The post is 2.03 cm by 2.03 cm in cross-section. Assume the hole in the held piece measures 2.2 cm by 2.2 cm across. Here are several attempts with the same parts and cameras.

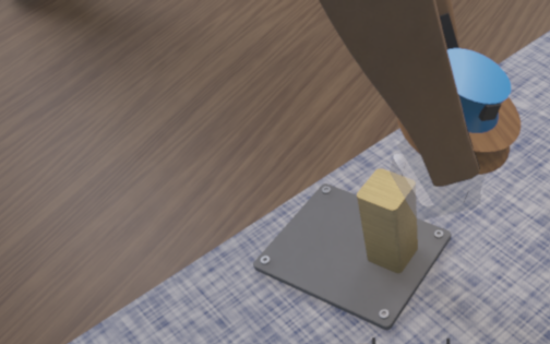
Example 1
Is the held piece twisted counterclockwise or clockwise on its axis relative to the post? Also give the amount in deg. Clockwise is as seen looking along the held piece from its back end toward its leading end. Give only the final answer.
Clockwise, 34°
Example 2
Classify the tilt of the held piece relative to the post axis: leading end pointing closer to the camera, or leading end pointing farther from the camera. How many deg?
Farther, 1°
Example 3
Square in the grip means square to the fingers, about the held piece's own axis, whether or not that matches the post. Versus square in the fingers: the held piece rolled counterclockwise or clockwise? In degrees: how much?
Counterclockwise, 28°
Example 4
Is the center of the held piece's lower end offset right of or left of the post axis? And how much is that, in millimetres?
Right, 20 mm
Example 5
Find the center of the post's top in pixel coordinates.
(386, 188)
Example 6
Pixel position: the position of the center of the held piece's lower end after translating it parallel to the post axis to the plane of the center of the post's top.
(433, 202)

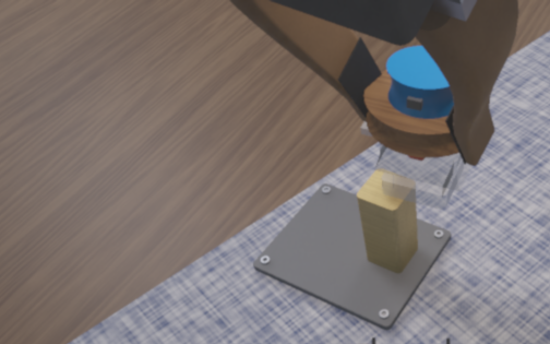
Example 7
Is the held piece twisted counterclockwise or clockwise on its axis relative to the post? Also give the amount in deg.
Counterclockwise, 9°
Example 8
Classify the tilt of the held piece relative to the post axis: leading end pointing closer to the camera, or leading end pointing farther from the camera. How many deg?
0°
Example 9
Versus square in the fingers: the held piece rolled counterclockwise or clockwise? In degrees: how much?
Counterclockwise, 13°
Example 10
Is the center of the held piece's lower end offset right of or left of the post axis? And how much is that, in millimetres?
Right, 17 mm
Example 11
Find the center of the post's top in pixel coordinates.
(386, 188)
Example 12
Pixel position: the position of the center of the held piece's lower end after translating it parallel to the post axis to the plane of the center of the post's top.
(423, 182)

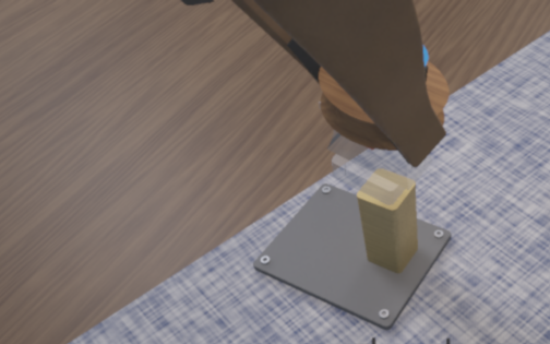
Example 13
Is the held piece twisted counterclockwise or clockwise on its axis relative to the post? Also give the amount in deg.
Clockwise, 1°
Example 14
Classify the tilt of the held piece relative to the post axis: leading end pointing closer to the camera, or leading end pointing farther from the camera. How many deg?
Farther, 3°
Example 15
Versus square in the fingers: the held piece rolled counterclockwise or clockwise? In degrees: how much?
Counterclockwise, 20°
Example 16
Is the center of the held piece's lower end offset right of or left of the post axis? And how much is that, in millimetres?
Left, 2 mm
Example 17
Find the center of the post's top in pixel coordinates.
(386, 188)
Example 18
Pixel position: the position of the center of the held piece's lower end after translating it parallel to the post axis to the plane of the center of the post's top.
(381, 194)

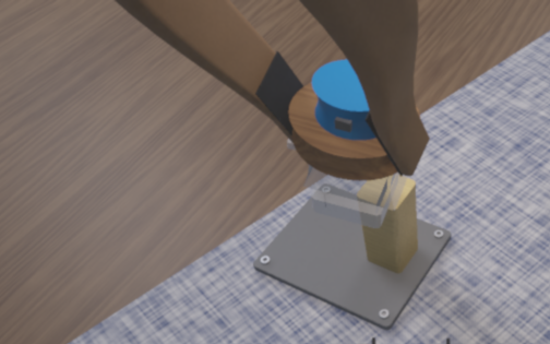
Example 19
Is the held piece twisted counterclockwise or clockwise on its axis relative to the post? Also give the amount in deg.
Counterclockwise, 14°
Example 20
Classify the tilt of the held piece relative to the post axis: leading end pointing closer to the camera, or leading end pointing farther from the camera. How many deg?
Farther, 3°
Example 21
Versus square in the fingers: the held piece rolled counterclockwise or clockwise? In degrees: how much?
Counterclockwise, 14°
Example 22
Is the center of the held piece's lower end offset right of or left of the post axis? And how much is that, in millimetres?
Left, 13 mm
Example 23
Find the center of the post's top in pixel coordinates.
(386, 188)
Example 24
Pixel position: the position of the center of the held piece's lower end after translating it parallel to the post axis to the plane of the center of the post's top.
(358, 207)

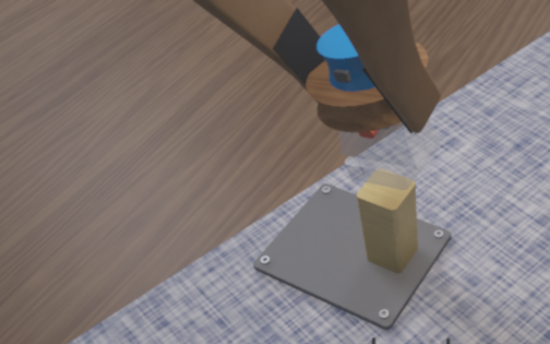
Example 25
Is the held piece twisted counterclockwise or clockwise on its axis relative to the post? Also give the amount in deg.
Clockwise, 1°
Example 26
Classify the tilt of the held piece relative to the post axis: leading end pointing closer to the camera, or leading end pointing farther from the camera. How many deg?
Closer, 5°
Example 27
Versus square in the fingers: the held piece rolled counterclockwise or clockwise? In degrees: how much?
Counterclockwise, 9°
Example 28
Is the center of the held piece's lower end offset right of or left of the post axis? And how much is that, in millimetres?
Right, 5 mm
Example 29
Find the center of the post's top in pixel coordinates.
(386, 188)
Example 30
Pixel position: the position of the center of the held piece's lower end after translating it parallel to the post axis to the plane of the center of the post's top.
(396, 186)

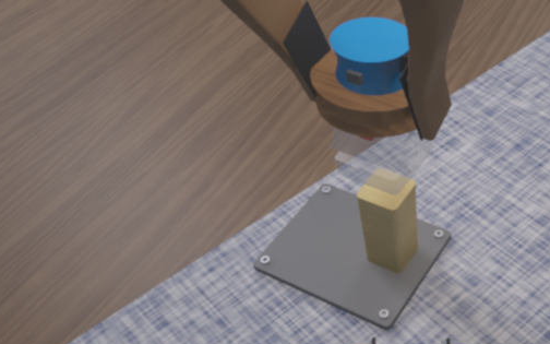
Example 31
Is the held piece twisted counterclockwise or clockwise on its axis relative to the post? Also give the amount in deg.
0°
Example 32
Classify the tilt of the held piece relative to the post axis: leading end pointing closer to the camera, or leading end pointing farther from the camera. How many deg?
0°
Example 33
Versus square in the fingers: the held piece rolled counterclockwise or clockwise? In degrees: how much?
0°
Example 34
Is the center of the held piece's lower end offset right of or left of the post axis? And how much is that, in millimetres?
0 mm
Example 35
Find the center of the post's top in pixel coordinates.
(386, 188)
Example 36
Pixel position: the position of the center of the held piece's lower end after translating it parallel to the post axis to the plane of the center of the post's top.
(386, 188)

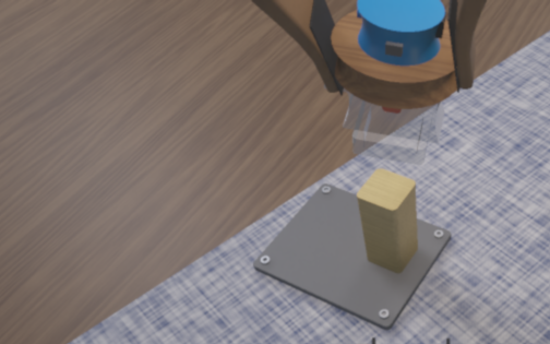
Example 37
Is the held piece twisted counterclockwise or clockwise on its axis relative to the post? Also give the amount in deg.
Counterclockwise, 20°
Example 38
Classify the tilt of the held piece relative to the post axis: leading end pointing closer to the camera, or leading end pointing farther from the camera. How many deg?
Farther, 4°
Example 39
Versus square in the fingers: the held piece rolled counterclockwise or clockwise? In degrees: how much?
0°
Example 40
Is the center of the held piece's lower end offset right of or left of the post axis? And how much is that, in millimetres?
Right, 5 mm
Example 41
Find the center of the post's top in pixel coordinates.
(386, 188)
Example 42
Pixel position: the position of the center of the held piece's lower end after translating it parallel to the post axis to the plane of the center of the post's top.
(396, 176)
